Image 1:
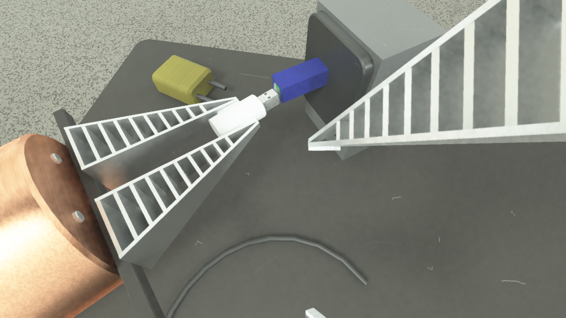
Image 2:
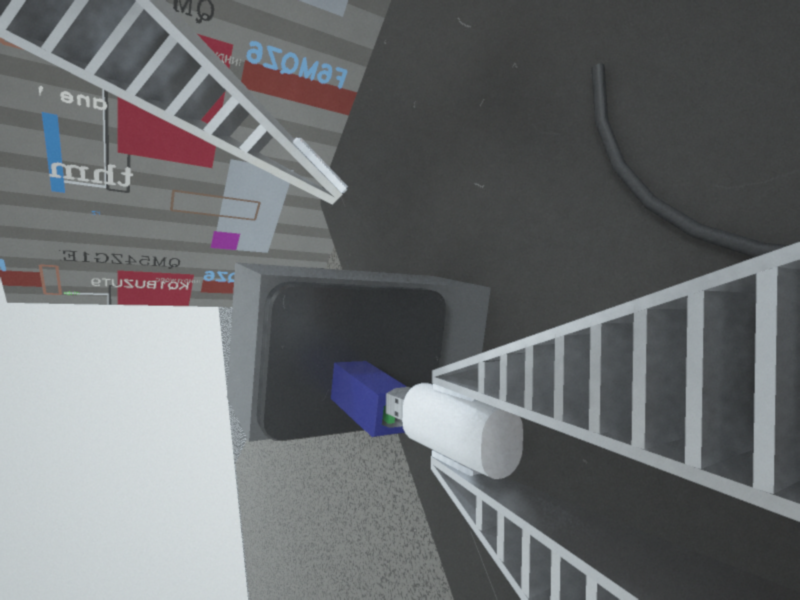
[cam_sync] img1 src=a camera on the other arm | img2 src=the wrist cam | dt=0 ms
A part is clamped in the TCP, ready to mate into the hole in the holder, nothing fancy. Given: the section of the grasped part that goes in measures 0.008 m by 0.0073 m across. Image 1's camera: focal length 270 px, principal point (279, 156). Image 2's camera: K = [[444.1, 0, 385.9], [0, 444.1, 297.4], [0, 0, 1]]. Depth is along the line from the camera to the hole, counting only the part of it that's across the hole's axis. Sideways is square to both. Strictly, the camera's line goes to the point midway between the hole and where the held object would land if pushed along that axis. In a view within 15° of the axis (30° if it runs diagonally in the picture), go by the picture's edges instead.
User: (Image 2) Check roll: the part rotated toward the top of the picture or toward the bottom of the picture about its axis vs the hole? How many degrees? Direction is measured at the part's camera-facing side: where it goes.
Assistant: Down, 1°
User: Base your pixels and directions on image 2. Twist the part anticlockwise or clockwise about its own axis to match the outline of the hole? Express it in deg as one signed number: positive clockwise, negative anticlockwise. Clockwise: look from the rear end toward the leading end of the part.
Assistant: 1
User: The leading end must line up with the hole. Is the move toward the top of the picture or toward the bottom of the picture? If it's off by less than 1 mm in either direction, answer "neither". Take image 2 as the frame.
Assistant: Down
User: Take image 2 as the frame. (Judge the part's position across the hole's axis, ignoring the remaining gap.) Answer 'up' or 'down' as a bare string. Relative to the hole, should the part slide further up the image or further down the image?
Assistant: down
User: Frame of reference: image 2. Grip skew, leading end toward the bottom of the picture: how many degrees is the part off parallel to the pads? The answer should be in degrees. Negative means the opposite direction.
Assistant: 0
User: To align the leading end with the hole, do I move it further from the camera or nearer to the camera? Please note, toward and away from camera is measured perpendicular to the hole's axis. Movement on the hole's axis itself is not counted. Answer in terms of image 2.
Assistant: Further
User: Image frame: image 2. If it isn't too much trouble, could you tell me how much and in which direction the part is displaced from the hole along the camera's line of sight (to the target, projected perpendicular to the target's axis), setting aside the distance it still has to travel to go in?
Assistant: 4.8 mm toward the camera
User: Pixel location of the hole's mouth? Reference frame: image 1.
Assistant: (277, 89)
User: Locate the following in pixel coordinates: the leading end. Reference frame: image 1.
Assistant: (275, 95)
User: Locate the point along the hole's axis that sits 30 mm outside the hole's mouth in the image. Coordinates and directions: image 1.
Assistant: (232, 107)
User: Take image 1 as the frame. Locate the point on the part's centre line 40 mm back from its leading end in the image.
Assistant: (218, 129)
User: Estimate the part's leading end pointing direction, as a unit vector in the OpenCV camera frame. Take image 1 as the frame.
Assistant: [0.80, -0.54, 0.28]
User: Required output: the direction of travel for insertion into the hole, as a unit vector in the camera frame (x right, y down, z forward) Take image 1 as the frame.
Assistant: [0.88, -0.42, 0.23]
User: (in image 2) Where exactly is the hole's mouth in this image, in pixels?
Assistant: (393, 414)
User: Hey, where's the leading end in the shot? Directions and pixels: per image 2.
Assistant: (396, 401)
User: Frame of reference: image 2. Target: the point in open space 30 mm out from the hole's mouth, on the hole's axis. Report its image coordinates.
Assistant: (455, 461)
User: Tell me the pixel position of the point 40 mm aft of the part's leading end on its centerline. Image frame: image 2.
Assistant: (497, 441)
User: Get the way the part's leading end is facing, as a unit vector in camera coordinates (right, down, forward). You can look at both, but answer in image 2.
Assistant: [-0.51, -0.01, 0.86]
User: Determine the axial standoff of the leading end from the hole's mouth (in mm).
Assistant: 4.0 mm
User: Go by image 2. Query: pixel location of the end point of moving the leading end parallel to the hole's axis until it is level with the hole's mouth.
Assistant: (390, 396)
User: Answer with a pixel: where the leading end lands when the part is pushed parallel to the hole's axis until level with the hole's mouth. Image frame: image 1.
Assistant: (281, 93)
